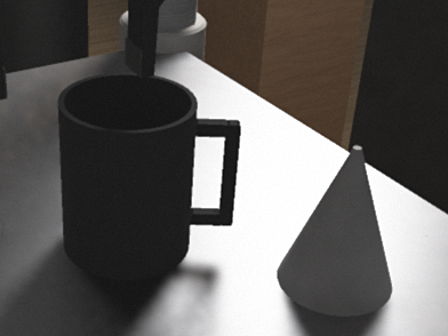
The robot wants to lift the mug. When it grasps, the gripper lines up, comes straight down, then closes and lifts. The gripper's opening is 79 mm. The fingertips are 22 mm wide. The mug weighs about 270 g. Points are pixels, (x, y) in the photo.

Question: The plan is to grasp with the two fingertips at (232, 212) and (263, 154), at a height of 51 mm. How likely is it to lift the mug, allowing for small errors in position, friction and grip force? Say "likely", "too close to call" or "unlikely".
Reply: too close to call
